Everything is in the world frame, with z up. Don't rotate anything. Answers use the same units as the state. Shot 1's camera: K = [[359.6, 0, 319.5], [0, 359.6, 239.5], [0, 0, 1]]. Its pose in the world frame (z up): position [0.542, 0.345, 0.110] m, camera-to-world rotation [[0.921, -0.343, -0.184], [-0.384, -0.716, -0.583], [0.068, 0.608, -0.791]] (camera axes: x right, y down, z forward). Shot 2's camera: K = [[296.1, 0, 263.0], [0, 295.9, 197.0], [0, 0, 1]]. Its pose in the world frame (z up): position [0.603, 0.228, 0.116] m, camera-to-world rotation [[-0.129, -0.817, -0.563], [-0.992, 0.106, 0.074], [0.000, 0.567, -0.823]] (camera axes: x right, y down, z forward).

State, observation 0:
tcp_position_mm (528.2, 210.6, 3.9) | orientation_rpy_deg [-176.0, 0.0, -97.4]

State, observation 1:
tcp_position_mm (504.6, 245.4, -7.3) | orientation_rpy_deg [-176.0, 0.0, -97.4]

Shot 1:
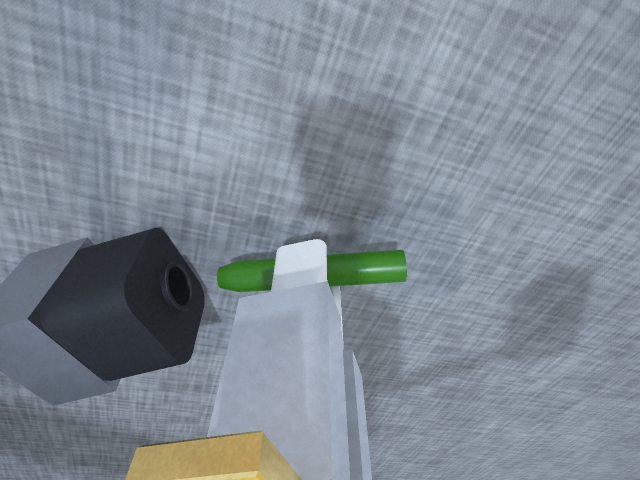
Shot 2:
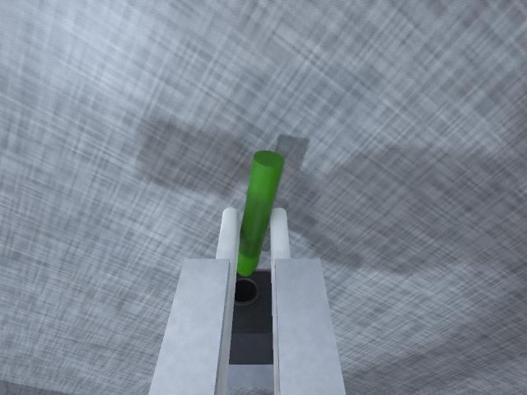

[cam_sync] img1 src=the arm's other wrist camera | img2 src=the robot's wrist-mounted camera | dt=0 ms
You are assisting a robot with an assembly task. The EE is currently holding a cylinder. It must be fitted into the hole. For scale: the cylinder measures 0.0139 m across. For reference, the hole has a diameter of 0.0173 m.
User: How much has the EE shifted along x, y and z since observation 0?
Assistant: (-23.6, 34.8, -11.2)

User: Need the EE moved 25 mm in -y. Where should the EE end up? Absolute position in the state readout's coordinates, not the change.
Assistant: (504.6, 220.4, -7.3)

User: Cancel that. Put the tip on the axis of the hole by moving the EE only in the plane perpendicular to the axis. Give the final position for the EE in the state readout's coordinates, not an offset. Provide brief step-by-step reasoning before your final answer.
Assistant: Now at (504.6, 245.4, -7.3)
Move by (0.2, 1.9, 0.5)
x: 504.6 + 0.2 = 504.8
y: 245.4 + 1.9 = 247.3
z: -7.3 + 0.5 = -6.8
=> (504.8, 247.3, -6.8)

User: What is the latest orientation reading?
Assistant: [-176.0, 0.0, -97.4]
